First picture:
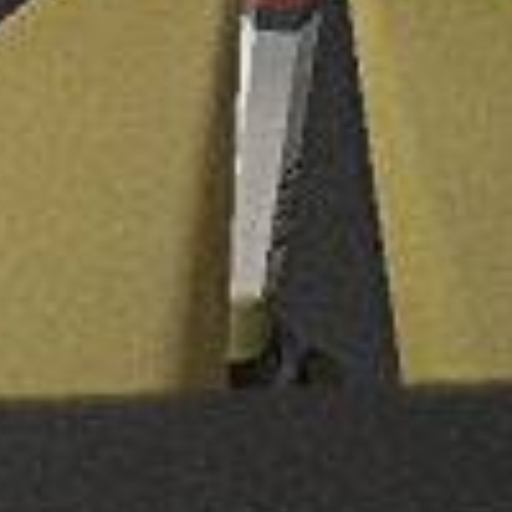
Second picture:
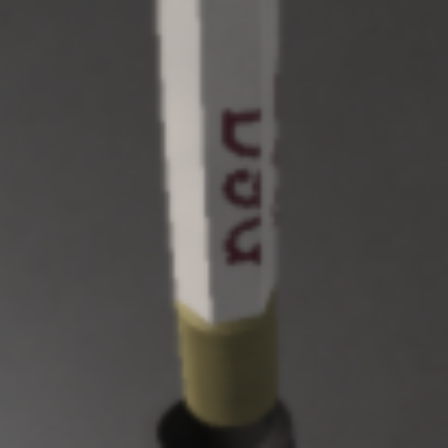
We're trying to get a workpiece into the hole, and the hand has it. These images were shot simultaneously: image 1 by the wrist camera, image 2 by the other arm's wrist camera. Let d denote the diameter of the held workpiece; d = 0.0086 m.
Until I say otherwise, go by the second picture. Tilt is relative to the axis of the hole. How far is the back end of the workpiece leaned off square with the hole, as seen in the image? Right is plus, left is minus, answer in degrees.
3°
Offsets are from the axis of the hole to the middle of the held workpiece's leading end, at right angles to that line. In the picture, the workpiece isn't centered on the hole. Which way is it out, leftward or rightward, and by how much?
Rightward, 2.1 mm
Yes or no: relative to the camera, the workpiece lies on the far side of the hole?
Yes
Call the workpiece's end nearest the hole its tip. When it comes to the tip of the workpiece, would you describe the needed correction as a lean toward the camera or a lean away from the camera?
Toward
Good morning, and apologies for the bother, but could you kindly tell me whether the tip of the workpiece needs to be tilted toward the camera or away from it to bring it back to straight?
Toward
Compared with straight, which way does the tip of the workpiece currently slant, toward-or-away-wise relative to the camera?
Away from the camera
